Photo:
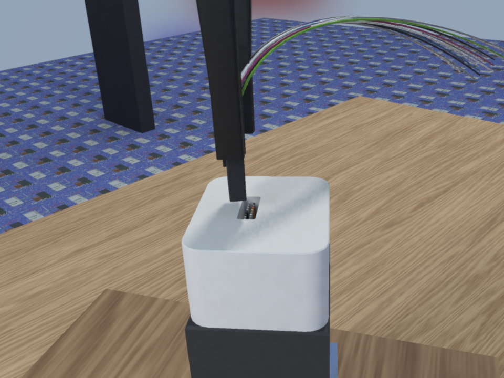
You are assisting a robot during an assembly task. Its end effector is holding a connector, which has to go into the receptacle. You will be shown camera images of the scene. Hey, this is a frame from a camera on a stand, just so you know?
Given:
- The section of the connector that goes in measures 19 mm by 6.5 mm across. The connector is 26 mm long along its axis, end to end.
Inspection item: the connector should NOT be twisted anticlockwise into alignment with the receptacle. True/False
True

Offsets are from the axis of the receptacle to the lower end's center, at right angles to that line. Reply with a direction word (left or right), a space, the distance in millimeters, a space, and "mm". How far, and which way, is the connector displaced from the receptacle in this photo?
left 4.5 mm

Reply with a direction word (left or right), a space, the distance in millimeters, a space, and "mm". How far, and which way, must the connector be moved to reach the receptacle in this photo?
right 4.5 mm

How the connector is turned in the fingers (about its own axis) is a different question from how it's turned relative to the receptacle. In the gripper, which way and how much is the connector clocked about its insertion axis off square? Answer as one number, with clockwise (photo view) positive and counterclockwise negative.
-12°

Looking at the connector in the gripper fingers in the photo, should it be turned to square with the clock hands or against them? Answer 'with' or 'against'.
with

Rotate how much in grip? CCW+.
-12°
